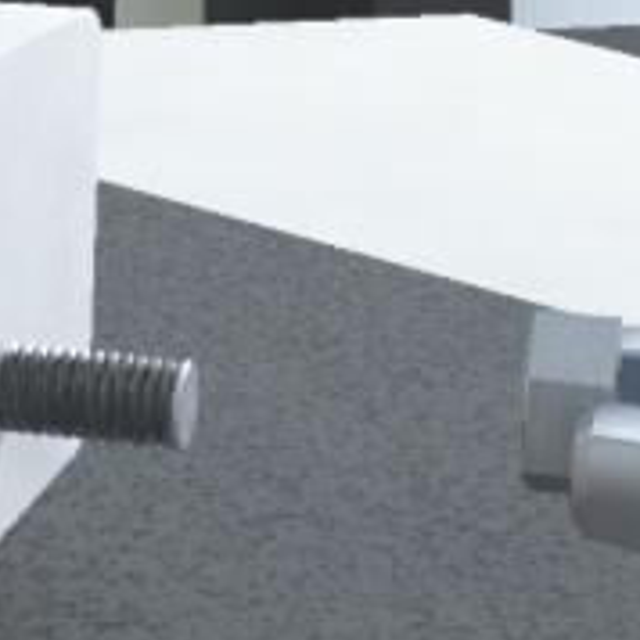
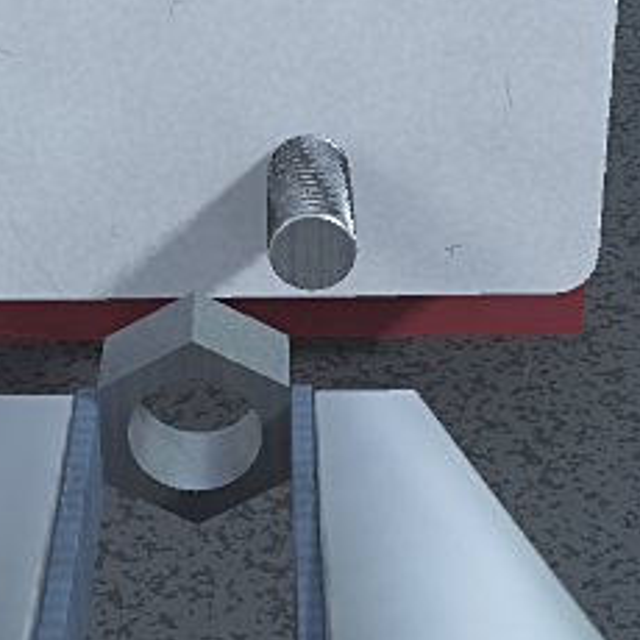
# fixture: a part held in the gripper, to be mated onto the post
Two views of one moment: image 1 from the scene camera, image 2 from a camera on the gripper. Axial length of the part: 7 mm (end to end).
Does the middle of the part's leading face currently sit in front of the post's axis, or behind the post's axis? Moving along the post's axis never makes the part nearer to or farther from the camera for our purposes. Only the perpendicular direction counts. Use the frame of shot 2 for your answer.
In front

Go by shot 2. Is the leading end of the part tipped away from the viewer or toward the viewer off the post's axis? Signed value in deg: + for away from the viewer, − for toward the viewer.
0.1
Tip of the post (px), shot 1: x=188, y=405
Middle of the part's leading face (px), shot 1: x=529, y=400
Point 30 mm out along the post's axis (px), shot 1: x=539, y=443
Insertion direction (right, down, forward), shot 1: [-0.98, -0.07, 0.19]
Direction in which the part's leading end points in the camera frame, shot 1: [-0.98, -0.07, 0.19]
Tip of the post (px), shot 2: x=312, y=253
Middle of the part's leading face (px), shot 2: x=198, y=379
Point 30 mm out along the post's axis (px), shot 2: x=322, y=456
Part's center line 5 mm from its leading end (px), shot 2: x=195, y=420
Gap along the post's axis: 29.6 mm
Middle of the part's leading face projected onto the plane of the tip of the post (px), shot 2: x=210, y=190
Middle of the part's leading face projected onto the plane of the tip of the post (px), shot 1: x=165, y=362

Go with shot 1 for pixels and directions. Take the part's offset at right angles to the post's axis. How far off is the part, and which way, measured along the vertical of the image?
3.3 mm toward the top

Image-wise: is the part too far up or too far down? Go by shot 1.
Too far up
